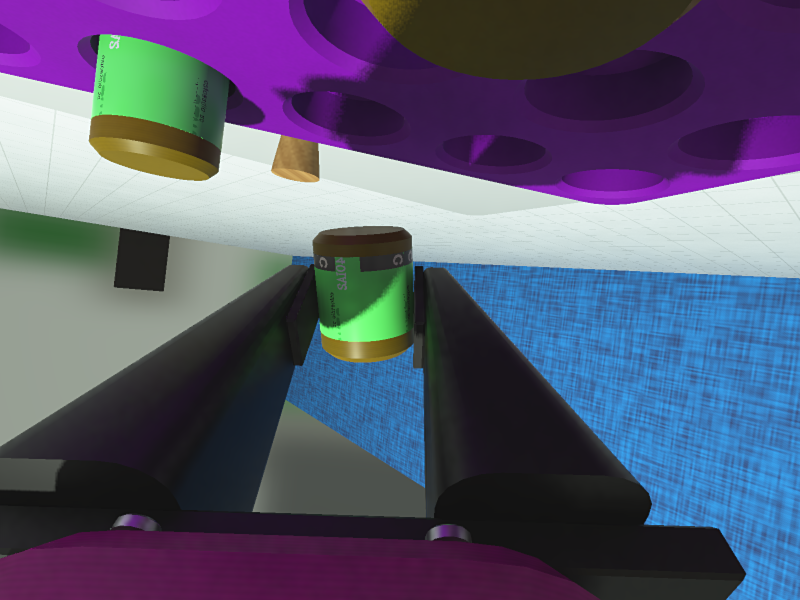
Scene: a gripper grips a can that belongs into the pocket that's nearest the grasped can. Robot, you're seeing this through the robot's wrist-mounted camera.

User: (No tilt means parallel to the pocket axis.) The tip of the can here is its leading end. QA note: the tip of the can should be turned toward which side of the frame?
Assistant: Right

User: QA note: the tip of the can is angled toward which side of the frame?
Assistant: Left

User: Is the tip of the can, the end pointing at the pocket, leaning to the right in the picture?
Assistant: No

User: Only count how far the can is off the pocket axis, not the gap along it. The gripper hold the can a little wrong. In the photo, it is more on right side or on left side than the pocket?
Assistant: Right side

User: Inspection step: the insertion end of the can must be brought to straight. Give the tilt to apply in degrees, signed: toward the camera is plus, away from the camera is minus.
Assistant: -13°

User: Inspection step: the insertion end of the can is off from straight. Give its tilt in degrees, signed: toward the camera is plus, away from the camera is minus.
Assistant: 13°

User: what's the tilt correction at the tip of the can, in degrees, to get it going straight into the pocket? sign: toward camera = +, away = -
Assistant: -13°
